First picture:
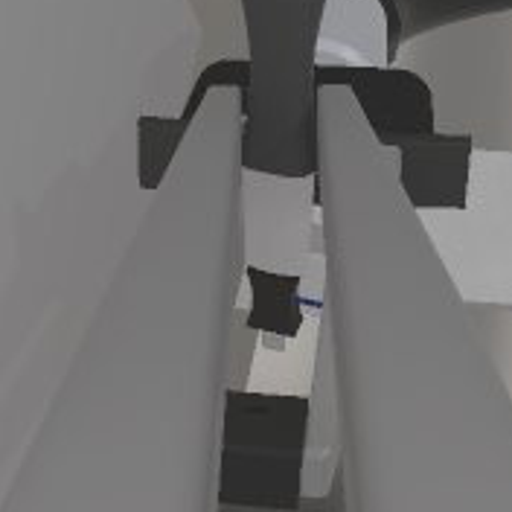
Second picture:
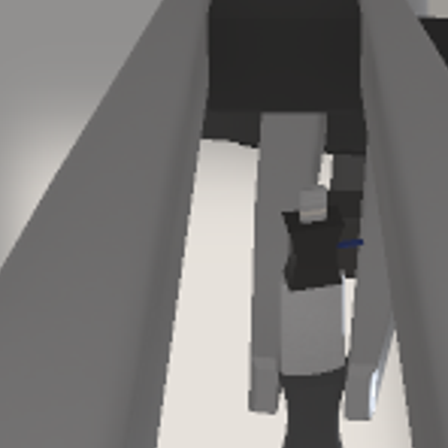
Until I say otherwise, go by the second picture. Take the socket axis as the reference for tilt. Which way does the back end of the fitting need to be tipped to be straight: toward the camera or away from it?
The back end needs to be tipped toward the camera.
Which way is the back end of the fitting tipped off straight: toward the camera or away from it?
The back end is tipped away from the camera.
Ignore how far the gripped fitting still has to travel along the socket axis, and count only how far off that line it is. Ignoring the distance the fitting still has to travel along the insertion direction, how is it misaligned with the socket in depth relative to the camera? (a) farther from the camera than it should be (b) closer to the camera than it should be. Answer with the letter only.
a
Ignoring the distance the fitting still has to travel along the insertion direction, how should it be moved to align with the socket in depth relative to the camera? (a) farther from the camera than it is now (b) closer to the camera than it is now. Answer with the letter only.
b
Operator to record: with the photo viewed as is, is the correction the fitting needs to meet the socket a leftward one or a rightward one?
Leftward
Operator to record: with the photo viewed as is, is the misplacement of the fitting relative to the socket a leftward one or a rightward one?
Rightward
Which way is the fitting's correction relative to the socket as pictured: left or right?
Left
